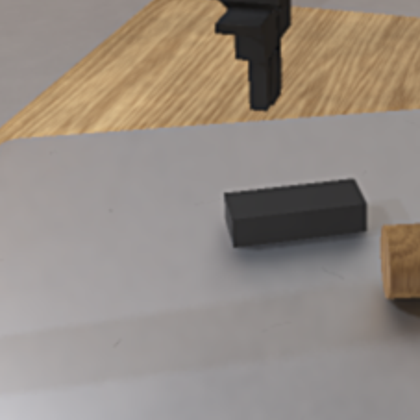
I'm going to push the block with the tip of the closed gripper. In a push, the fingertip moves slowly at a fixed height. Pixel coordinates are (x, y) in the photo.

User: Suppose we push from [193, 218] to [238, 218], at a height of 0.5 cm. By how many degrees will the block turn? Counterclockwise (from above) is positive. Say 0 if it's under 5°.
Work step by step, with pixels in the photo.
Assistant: In the photo, it goes mostly right.
The center of mass is at [295, 212]. Projected to the push's height, it's at [295, 218].
The push's line passes through the center of mass.
Pushing right, through the center of mass, slides it with almost no turn.
Answer: 0
